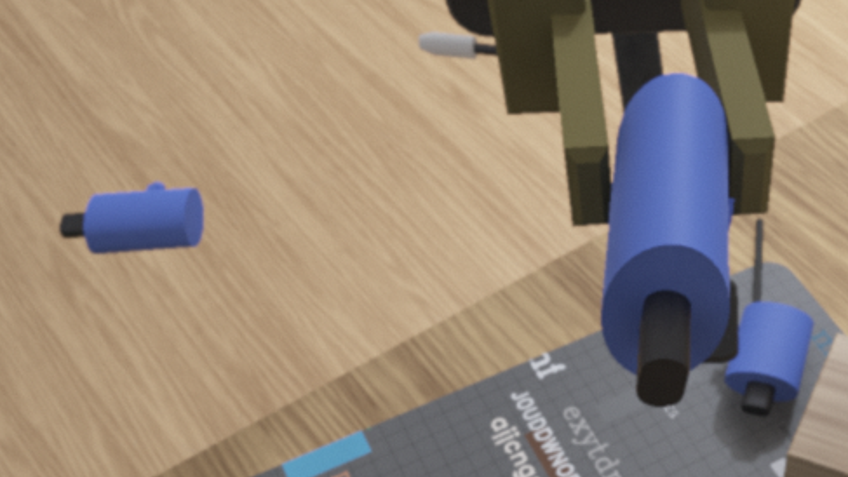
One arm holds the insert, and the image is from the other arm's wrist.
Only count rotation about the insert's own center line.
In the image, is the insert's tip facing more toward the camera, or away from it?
toward

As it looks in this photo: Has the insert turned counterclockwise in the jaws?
no
